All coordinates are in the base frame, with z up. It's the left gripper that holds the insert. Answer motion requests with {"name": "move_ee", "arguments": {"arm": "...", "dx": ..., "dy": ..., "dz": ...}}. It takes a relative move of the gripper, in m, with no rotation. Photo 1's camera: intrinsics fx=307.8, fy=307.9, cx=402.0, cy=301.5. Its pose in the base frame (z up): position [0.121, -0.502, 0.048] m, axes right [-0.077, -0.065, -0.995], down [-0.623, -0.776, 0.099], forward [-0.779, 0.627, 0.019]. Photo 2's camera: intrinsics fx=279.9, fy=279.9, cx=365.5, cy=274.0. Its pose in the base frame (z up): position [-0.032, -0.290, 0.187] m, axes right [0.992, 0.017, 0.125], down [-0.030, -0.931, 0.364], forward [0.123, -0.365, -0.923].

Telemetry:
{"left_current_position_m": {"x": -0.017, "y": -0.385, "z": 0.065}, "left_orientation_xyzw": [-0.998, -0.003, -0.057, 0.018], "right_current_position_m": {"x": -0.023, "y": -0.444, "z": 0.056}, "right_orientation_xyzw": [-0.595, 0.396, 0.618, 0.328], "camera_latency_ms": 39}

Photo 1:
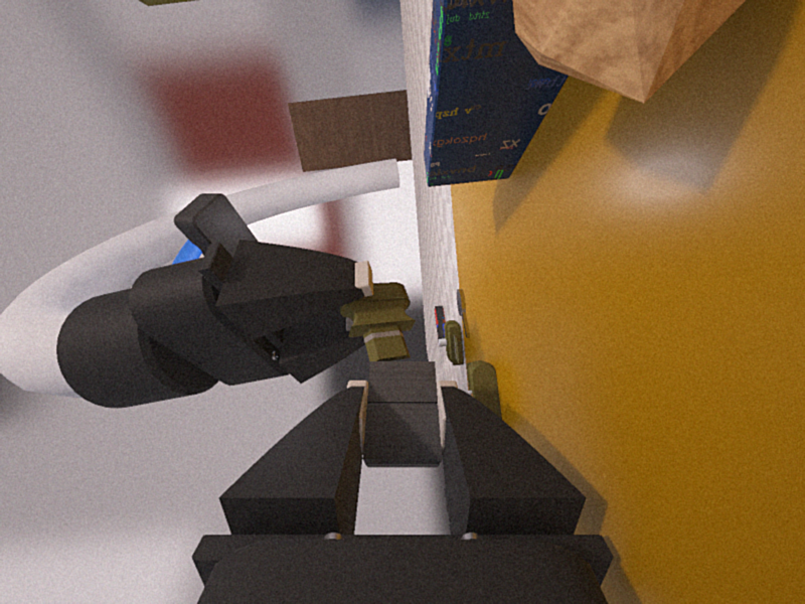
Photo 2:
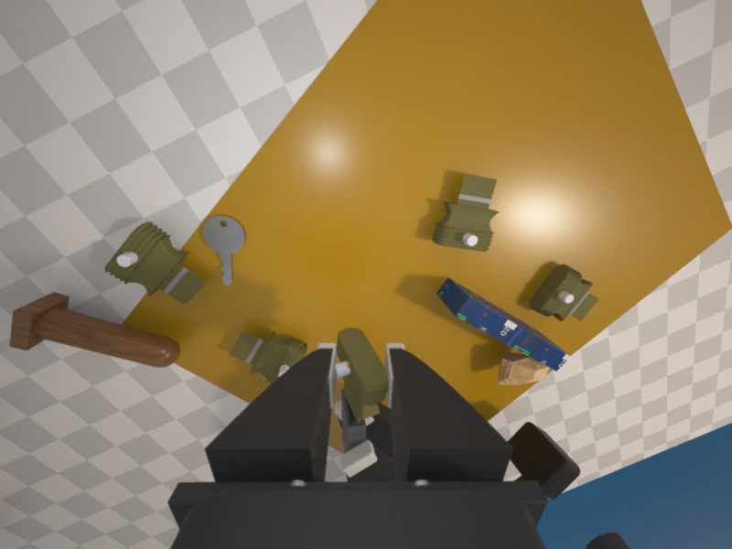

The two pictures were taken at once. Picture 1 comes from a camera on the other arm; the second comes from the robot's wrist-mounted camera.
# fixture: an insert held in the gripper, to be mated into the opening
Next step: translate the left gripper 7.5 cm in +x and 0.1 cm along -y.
{"name": "move_ee", "arguments": {"arm": "left", "dx": 0.075, "dy": -0.001, "dz": 0.000}}
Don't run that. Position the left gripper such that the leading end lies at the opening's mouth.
{"name": "move_ee", "arguments": {"arm": "left", "dx": 0.000, "dy": -0.005, "dz": -0.005}}
